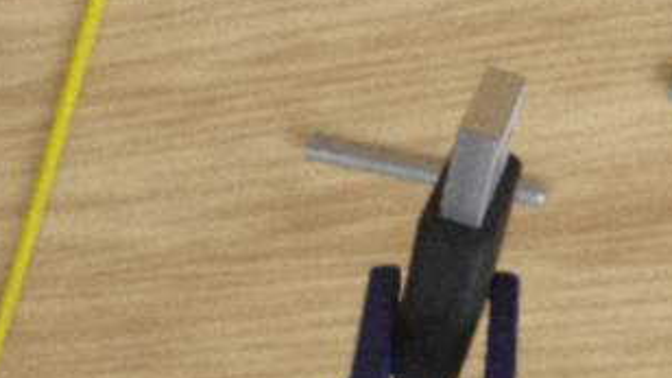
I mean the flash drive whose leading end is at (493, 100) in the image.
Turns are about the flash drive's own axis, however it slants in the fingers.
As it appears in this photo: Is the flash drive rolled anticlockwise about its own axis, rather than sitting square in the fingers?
no
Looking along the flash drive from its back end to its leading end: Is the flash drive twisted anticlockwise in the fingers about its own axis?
yes
